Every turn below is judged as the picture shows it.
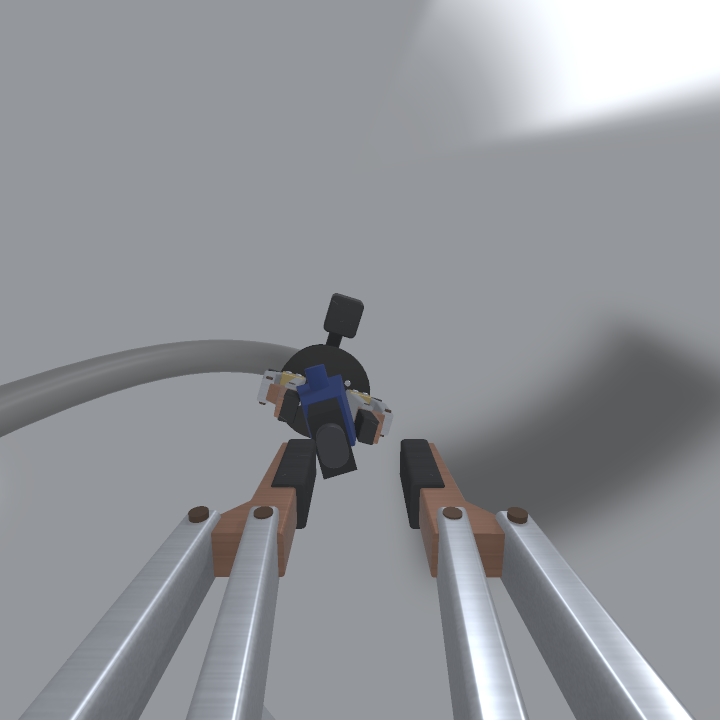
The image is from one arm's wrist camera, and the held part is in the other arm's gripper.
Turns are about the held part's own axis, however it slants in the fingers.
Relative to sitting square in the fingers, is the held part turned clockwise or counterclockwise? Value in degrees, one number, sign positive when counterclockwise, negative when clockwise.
+31
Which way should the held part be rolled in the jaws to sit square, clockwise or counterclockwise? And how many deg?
31° clockwise
